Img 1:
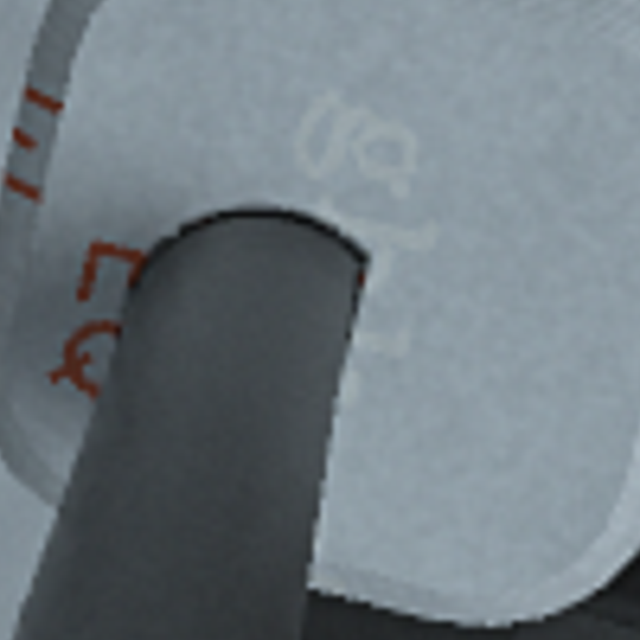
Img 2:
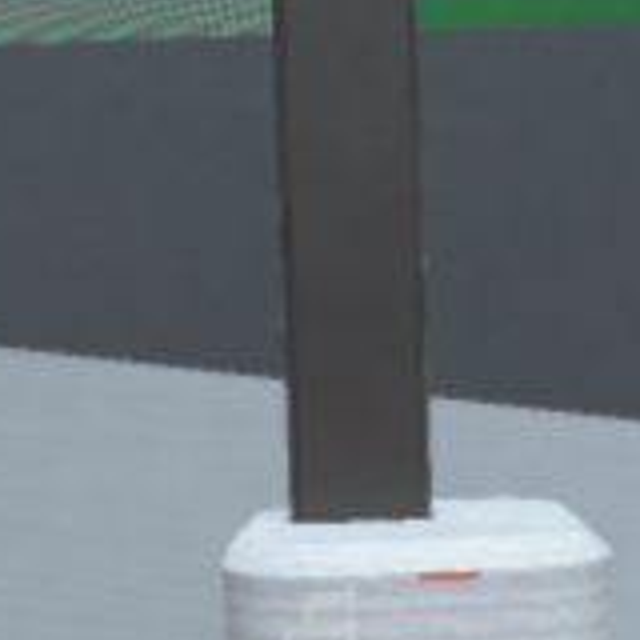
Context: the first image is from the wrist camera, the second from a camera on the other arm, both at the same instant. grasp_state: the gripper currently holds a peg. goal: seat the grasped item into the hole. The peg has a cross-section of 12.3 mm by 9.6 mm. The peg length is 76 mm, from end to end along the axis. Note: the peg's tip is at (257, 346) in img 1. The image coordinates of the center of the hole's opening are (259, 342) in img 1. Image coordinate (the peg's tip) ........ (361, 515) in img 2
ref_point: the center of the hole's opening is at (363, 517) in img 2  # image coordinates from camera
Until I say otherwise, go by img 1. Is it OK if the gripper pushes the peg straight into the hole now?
Yes. It's lined up and straight, so guide it straight in.
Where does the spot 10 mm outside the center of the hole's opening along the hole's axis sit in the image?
(247, 400)
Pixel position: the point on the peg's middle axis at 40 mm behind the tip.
(194, 619)
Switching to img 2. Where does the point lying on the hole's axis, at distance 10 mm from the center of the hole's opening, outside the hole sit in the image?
(359, 401)
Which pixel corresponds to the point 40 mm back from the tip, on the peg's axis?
(346, 45)
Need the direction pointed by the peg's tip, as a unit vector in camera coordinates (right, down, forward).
[0.03, 1.00, 0.07]
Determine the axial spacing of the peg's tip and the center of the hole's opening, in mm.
0.2 mm
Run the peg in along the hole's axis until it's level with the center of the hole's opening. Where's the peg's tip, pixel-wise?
(361, 517)
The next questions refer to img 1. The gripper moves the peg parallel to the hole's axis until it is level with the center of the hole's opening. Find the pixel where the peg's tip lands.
(257, 345)
